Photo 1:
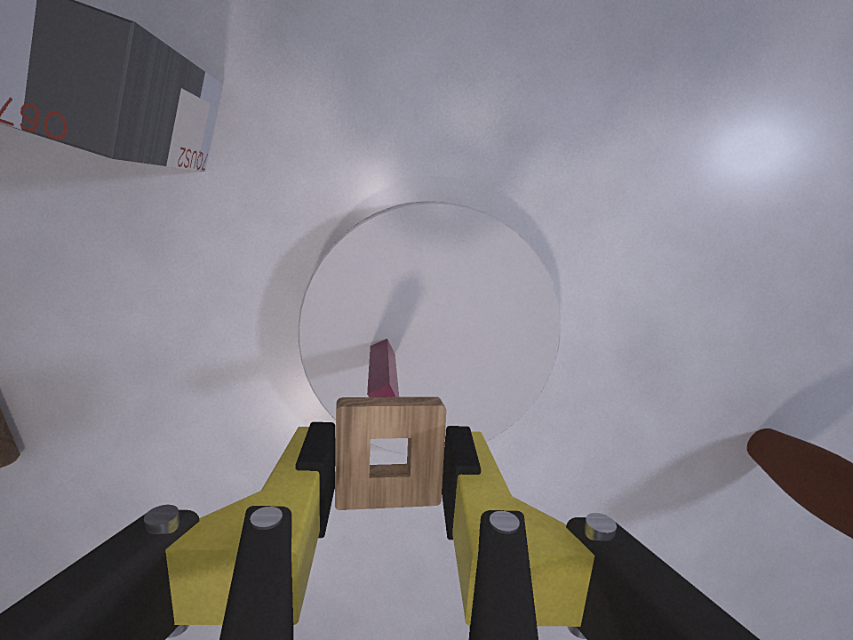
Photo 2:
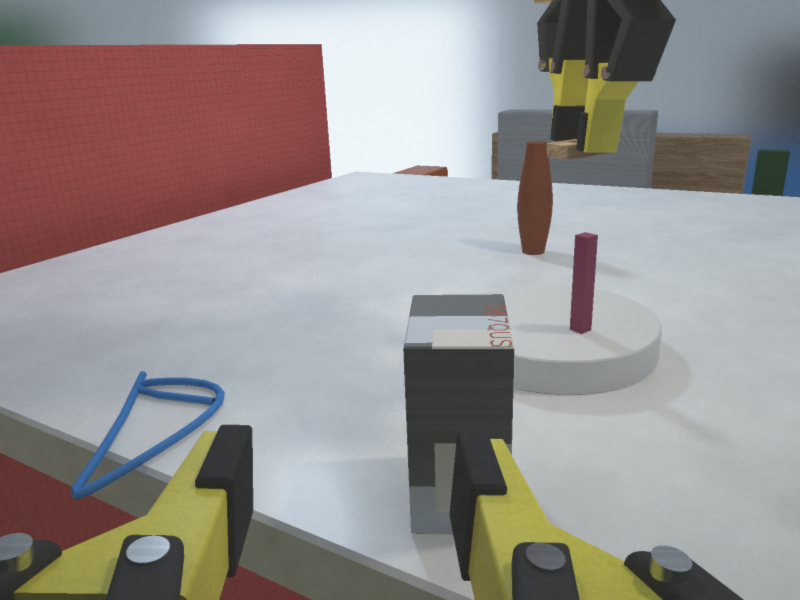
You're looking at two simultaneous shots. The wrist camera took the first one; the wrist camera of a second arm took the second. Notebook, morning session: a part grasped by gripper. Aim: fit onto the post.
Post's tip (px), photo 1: [383, 399]
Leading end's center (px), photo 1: [388, 446]
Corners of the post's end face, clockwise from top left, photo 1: [367, 394], [389, 384], [400, 405], [377, 414]
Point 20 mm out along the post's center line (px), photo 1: [384, 430]
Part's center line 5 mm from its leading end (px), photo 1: [390, 455]
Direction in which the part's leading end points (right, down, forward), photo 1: [-0.16, -0.18, 0.97]
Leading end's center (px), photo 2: [580, 154]
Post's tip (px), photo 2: [586, 234]
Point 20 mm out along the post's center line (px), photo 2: [589, 193]
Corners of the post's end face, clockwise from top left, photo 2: [574, 234], [585, 232], [598, 234], [587, 237]
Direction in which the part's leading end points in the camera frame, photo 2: [0.13, 0.95, 0.30]
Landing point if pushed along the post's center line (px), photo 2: [575, 235]
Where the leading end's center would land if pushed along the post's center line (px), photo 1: [386, 384]
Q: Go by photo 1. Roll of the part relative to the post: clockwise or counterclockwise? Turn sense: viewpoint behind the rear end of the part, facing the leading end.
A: Clockwise
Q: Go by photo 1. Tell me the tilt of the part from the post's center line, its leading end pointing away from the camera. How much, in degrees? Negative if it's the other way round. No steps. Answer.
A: 4
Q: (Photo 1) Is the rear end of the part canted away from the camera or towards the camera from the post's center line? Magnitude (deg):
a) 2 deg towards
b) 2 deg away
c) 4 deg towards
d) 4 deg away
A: c
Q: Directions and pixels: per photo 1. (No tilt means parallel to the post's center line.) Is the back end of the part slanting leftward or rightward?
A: It slants rightward.
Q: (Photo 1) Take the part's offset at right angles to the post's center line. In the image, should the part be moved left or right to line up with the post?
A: Left
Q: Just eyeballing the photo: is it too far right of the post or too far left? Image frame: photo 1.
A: It's too far right.
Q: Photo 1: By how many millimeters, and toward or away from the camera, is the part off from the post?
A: 5 mm toward the camera.
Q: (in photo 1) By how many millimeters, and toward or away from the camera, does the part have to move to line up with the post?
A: 5 mm away from the camera.
